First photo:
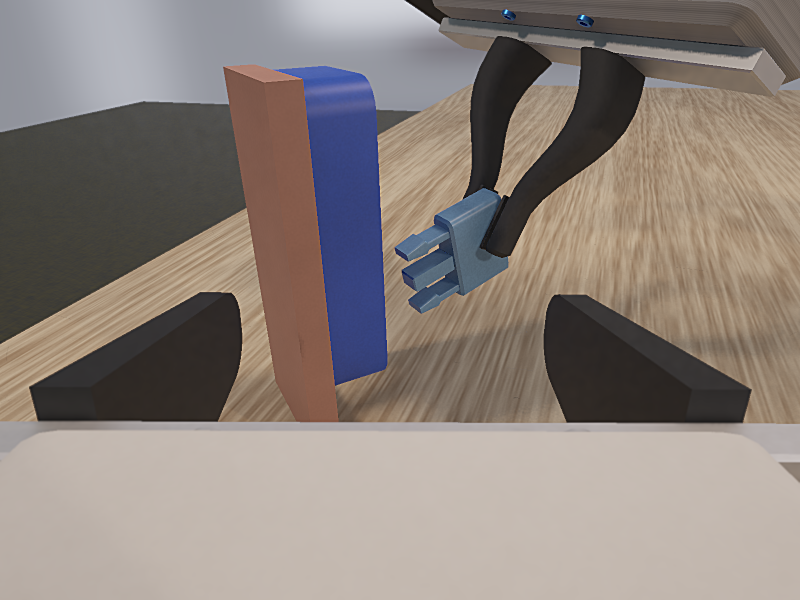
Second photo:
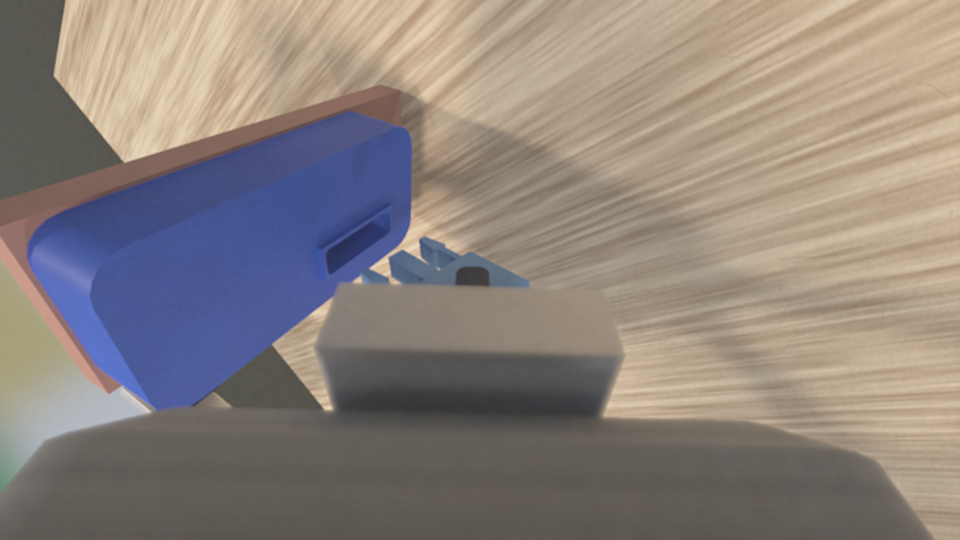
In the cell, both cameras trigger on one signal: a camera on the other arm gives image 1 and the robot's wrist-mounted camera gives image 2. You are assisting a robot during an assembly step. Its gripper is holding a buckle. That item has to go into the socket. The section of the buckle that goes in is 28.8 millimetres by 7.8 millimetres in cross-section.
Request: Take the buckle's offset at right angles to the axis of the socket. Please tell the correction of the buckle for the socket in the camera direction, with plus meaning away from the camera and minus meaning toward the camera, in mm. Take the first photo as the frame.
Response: +2.8 mm

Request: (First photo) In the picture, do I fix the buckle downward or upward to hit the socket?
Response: Fix it upward in the picture.

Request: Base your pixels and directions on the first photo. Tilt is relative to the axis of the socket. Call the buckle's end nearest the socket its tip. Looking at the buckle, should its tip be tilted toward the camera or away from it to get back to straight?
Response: toward

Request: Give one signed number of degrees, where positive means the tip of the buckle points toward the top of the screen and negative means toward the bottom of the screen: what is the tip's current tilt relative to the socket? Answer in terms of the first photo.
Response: -15

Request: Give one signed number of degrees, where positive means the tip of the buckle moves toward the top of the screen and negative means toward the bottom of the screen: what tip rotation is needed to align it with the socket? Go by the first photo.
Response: 15
